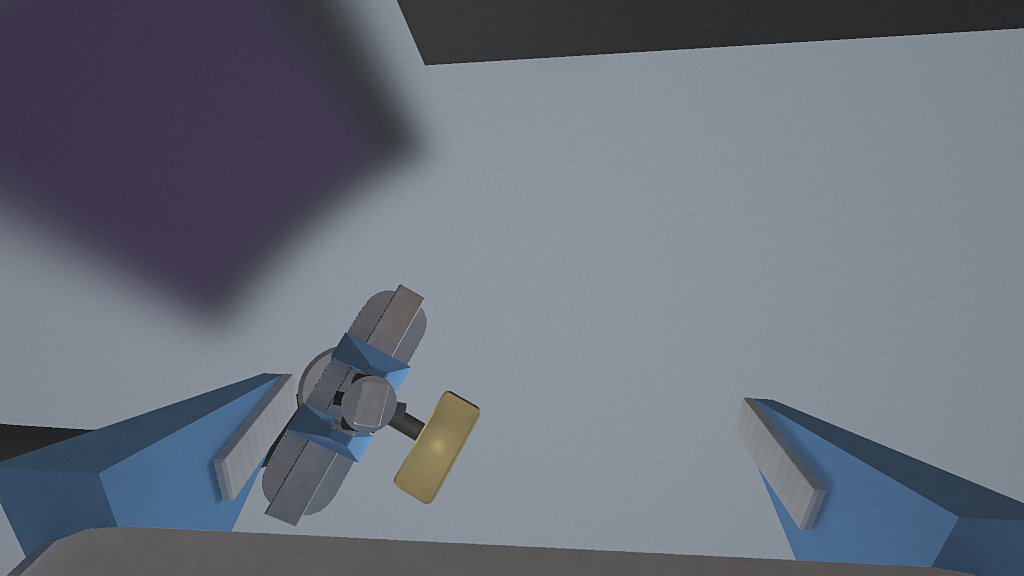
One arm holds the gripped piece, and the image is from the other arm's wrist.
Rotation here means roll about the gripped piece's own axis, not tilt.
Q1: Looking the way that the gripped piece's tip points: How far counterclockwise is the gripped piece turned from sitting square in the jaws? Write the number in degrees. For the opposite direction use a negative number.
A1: -15
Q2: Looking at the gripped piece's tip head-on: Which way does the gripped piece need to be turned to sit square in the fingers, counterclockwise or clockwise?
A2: clockwise
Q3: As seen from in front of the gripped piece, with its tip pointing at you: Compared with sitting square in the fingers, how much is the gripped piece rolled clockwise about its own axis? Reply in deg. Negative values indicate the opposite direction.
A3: -15
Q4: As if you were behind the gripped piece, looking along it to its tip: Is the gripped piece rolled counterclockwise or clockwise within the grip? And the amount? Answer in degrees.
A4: clockwise, 15°
